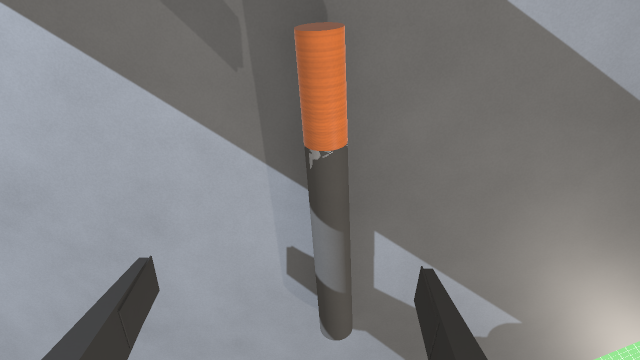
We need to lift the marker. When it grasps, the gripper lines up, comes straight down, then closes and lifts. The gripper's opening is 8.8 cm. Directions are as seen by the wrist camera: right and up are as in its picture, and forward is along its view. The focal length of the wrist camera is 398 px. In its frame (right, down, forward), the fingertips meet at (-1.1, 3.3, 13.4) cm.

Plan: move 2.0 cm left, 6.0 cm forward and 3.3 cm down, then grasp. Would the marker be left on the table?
Yes

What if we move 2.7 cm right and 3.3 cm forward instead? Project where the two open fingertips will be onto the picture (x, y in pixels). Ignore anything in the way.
(251, 254) and (461, 263)

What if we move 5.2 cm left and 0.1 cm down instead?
(2, 277) and (263, 287)

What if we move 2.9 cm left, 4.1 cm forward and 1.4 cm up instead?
(128, 219) and (328, 226)
